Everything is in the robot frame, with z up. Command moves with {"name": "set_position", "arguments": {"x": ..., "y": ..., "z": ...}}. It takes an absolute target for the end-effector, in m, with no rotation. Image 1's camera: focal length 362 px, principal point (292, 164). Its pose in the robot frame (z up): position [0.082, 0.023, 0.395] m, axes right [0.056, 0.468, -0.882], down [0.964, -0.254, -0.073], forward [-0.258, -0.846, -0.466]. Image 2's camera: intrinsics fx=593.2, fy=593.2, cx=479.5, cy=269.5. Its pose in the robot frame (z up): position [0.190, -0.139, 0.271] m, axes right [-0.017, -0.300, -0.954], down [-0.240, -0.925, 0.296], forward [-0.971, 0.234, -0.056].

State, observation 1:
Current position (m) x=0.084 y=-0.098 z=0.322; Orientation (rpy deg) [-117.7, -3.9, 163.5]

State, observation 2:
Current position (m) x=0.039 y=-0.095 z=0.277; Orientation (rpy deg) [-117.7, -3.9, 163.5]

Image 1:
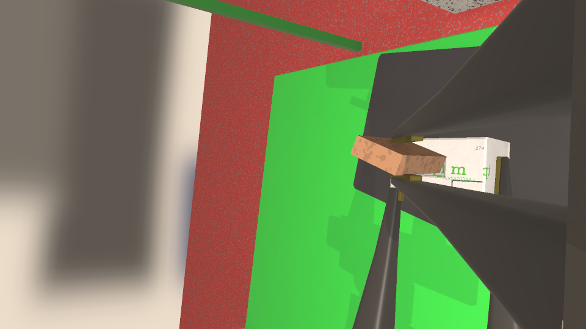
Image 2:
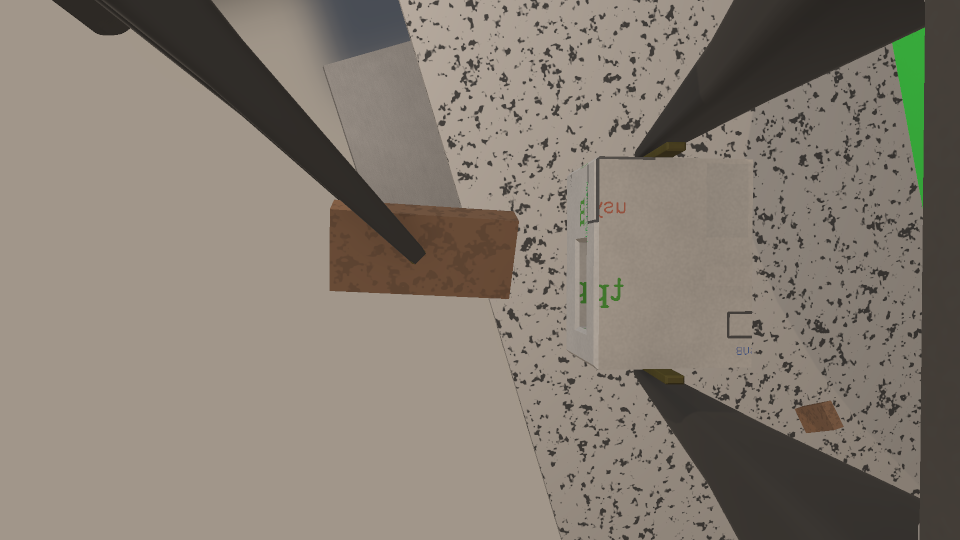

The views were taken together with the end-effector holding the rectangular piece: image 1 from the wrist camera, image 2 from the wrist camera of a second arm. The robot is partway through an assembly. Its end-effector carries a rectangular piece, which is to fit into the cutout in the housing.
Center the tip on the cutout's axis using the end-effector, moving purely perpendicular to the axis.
{"name": "set_position", "arguments": {"x": 0.042, "y": -0.104, "z": 0.279}}
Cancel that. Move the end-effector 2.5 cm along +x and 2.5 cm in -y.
{"name": "set_position", "arguments": {"x": 0.064, "y": -0.120, "z": 0.277}}
